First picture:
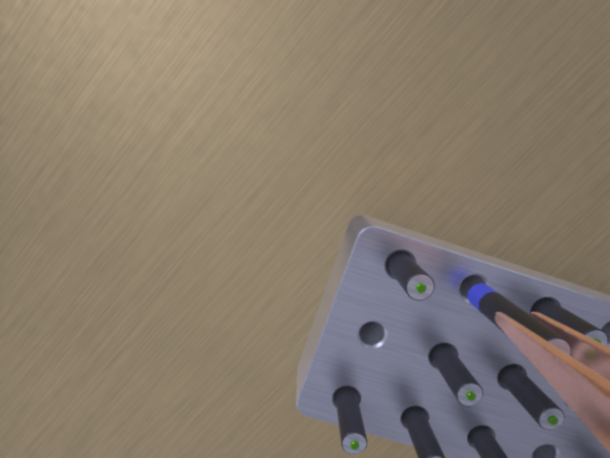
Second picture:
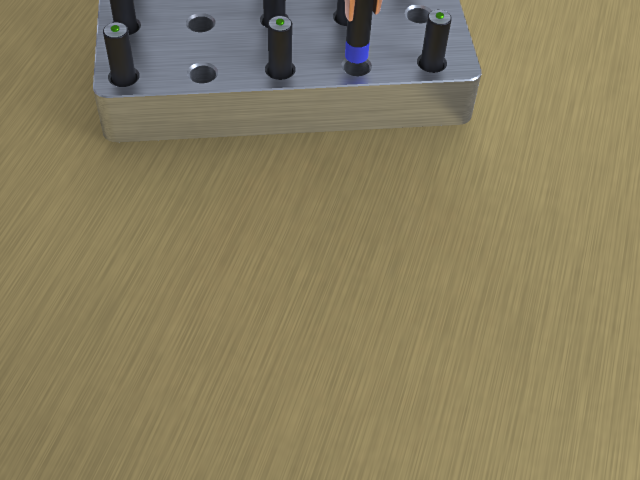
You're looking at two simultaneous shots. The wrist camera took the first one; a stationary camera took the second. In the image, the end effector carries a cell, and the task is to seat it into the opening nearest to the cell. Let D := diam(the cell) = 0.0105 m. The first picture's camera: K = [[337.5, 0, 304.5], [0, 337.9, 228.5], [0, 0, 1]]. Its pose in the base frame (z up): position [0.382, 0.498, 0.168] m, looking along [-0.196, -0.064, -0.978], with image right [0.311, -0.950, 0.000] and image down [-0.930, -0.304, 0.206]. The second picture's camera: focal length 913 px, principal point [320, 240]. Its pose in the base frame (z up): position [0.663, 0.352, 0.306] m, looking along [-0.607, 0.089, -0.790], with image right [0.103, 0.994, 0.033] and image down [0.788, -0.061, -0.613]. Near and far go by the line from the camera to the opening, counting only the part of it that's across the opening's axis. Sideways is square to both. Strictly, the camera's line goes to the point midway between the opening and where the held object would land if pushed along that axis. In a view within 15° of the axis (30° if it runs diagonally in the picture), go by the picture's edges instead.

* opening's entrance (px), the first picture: [474, 288]
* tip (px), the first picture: [479, 294]
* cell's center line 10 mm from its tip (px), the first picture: [492, 304]
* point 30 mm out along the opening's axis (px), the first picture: [515, 320]
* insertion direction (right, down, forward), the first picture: [0.00, -0.21, 0.98]
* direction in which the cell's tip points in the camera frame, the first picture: [0.00, -0.21, 0.98]
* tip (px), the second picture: [356, 56]
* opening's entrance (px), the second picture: [356, 65]
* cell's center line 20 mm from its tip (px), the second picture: [359, 20]
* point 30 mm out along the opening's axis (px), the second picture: [361, 12]
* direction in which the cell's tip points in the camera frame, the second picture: [-0.03, 0.61, 0.79]
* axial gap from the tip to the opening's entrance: 5 mm
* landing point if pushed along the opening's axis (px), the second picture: [355, 64]
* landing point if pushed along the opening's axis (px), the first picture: [473, 290]
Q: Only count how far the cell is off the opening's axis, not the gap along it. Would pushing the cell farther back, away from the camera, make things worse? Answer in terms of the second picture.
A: Yes
